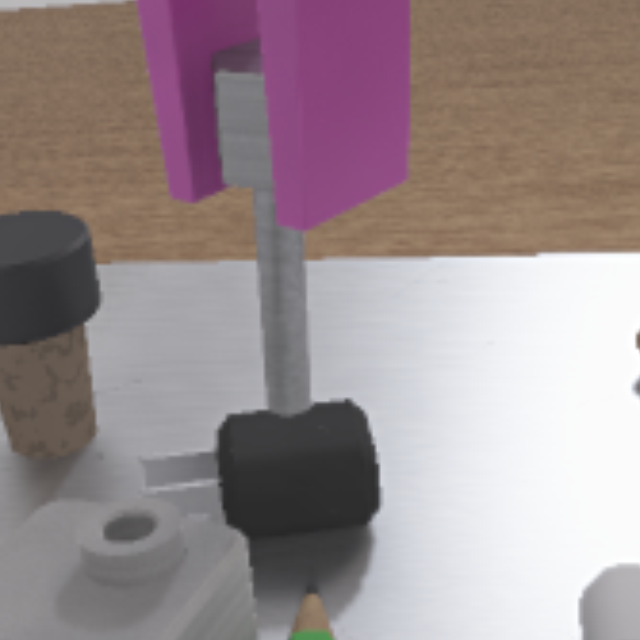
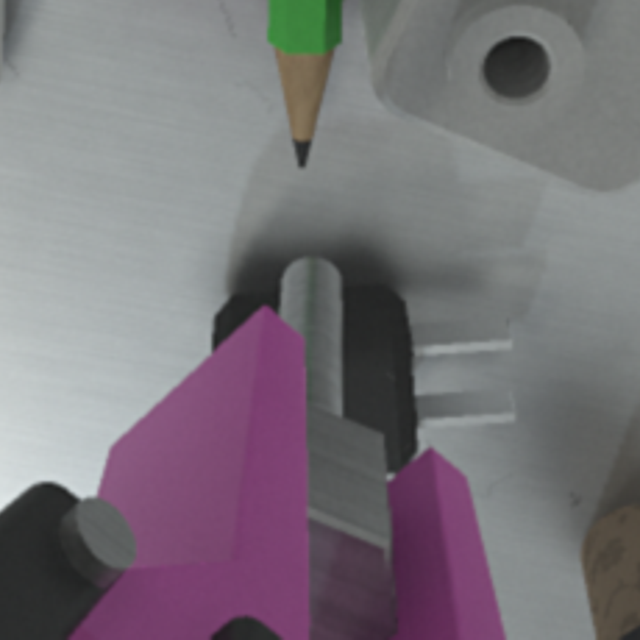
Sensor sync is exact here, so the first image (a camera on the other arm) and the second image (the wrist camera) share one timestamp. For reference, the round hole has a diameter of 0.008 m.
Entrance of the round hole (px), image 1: (128, 525)
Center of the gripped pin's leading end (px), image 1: (289, 403)
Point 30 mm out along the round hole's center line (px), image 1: (94, 337)
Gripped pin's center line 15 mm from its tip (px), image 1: (284, 316)
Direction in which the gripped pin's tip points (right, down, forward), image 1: [0.09, 0.76, 0.64]
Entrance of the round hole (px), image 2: (517, 69)
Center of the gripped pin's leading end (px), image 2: (312, 283)
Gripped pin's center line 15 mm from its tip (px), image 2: (309, 349)
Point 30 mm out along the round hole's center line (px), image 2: (569, 182)
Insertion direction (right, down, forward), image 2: [0.00, -0.29, 0.96]
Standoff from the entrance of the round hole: 3.9 mm
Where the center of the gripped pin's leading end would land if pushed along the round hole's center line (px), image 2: (311, 267)
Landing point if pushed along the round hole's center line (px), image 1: (291, 425)
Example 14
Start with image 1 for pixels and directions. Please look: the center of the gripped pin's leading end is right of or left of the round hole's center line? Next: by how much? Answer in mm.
26.9 mm right
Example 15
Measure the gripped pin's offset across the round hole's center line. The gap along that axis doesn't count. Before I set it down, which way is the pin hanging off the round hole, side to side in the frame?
Right
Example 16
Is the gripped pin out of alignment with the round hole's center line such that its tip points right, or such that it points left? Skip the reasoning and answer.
Left
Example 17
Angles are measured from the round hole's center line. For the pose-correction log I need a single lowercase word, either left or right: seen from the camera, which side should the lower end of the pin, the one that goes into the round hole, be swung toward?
right
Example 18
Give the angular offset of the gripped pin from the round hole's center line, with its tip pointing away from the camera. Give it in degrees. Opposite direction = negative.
2
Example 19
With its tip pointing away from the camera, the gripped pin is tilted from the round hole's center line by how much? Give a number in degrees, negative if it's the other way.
2
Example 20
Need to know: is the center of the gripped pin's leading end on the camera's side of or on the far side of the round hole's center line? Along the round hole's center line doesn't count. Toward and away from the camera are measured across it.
Far side
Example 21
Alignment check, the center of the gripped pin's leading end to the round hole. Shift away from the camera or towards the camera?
Towards
